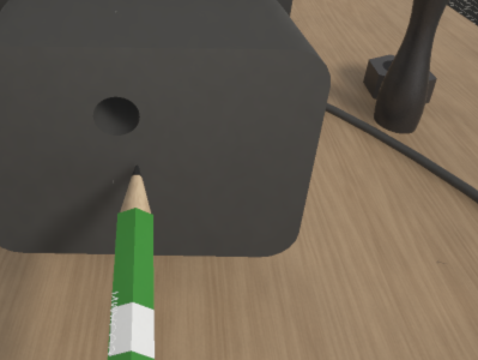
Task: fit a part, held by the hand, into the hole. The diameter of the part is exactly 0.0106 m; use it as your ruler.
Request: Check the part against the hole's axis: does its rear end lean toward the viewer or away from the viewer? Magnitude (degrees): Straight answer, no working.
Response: 5.8° away

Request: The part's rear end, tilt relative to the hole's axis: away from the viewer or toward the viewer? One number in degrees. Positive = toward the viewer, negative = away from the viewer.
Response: -5.8

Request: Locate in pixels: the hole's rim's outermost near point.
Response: [117, 96]

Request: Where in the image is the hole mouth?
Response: [116, 116]

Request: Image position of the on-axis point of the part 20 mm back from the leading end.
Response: [135, 226]

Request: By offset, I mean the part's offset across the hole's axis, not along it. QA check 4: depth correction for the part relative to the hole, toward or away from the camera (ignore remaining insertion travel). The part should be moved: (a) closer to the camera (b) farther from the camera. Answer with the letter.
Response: a

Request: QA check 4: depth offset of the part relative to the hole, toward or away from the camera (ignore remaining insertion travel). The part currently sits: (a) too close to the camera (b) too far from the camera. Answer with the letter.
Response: b

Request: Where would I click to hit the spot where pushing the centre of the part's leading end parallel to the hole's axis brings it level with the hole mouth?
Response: [136, 165]

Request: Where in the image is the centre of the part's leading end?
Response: [136, 166]

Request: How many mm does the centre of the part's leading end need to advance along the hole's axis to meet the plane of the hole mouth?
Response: 0.2 mm

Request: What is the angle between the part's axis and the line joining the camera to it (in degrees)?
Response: 47.7

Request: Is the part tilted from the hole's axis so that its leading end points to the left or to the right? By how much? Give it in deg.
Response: 0.4° right

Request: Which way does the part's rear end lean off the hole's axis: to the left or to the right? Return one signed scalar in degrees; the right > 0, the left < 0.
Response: -0.4

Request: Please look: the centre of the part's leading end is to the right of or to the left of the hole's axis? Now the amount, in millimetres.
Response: 6.6 mm right

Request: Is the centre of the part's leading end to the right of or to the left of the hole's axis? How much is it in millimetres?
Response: 6.6 mm right

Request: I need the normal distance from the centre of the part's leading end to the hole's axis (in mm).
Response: 18.6
